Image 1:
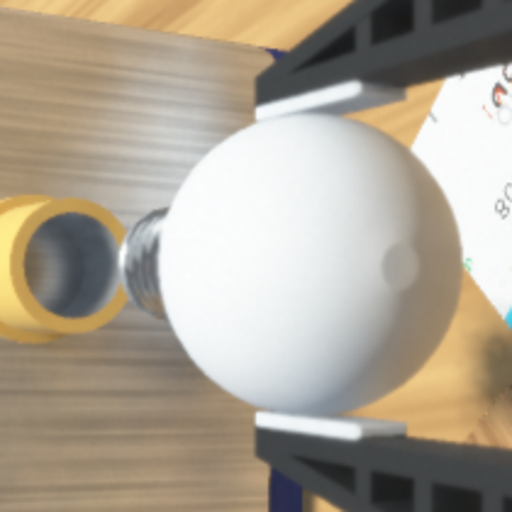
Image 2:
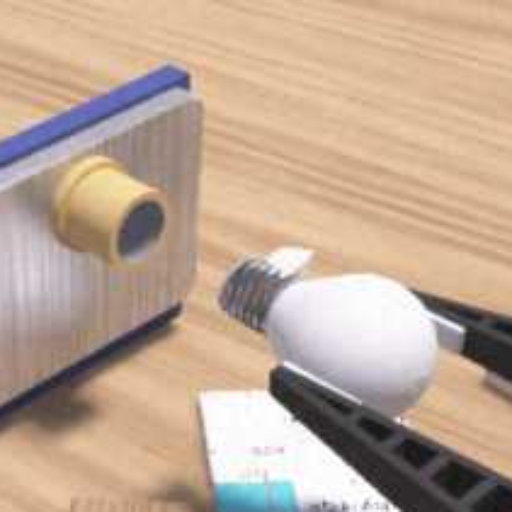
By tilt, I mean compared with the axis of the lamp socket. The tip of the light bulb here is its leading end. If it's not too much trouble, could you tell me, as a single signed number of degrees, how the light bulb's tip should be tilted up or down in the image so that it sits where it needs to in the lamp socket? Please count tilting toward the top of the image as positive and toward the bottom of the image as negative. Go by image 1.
-2°

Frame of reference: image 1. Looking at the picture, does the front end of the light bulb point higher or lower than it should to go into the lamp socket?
higher

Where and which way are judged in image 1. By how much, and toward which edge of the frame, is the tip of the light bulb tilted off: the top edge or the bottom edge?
2° toward the top edge

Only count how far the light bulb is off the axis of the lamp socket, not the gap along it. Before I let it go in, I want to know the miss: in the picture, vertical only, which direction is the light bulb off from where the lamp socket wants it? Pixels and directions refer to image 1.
Down

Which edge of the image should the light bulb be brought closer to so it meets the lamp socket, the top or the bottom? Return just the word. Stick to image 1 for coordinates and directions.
top

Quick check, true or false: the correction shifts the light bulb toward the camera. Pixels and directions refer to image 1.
False
